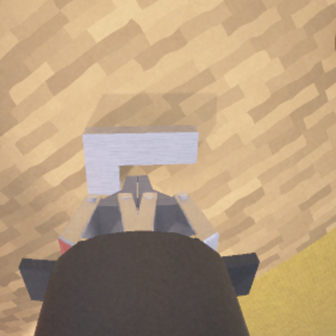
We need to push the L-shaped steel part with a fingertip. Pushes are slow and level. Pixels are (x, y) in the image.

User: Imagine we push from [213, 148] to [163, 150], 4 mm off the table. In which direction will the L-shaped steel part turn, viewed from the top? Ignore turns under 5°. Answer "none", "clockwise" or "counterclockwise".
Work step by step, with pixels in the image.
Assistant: In the image, it goes mostly left.
The center of mass is at [131, 152].
The push's line passes through the center of mass.
Pushing left, through the center of mass, slides it with almost no turn.
Answer: none
